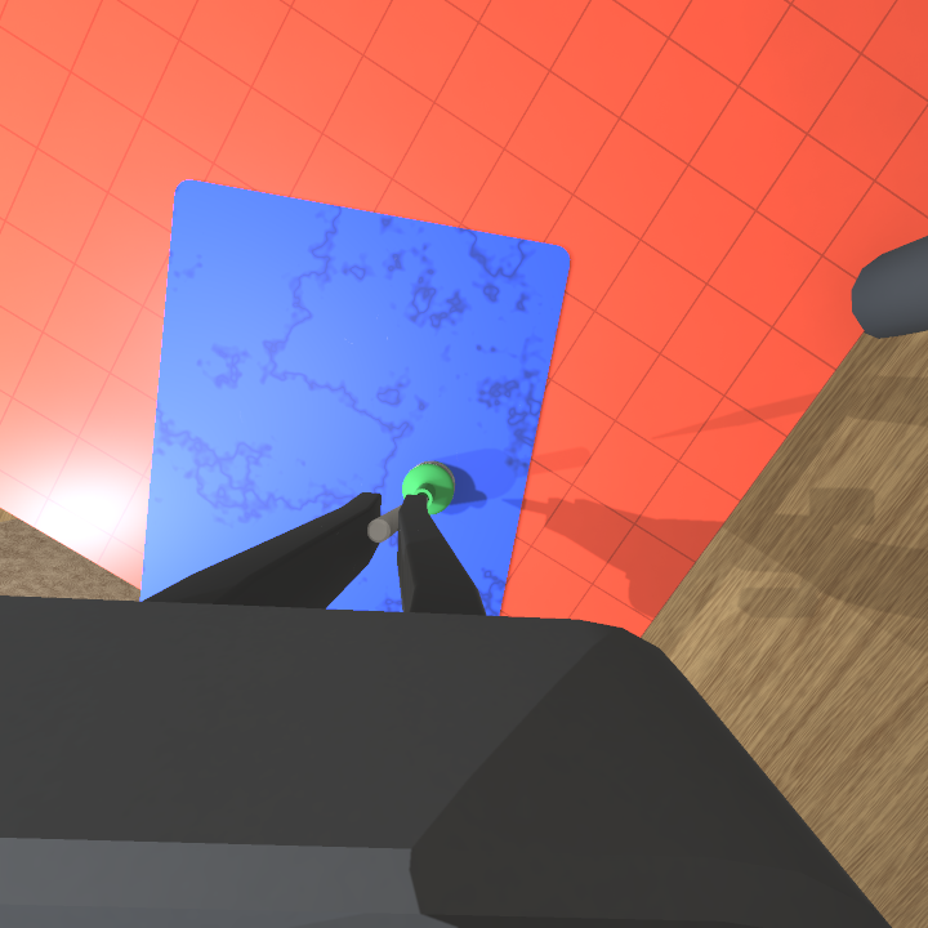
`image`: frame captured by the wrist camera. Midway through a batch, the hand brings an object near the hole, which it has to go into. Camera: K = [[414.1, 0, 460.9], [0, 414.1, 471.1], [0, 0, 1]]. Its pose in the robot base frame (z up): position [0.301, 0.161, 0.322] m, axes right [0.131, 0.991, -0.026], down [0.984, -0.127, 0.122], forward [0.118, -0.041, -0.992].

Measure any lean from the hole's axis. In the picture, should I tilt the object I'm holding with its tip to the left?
Yes

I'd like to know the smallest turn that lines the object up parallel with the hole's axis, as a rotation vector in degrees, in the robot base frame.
[-3, 5, 0]

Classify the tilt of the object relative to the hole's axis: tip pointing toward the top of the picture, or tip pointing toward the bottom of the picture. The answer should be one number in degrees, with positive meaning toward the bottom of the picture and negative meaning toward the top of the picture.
4

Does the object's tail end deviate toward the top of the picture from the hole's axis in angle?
yes

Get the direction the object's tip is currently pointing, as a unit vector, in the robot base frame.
[0.08, 0.04, -1.00]

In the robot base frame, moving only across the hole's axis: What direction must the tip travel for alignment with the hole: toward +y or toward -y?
-y

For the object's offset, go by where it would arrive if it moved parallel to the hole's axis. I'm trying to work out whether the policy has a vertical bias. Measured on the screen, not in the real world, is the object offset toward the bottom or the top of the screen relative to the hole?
Top

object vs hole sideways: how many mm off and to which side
5.2 mm, right

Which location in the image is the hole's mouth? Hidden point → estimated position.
(422, 498)

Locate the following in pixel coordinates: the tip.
(426, 498)

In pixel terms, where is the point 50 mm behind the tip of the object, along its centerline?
(408, 510)

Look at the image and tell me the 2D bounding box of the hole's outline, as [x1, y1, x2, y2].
[415, 492, 428, 505]

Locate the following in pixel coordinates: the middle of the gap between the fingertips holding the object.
(392, 519)

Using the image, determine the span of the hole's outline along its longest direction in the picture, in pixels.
14 px

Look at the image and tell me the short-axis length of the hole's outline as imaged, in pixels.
13 px

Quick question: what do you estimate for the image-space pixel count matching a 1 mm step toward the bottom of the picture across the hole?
1.5

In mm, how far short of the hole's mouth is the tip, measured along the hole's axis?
Unclear when looking along the axis: roughly 7 to 35 mm. A look from the side would settle it.

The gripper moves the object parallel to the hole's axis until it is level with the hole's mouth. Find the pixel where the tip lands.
(430, 492)

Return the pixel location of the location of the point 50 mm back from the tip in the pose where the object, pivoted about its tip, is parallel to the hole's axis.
(414, 518)
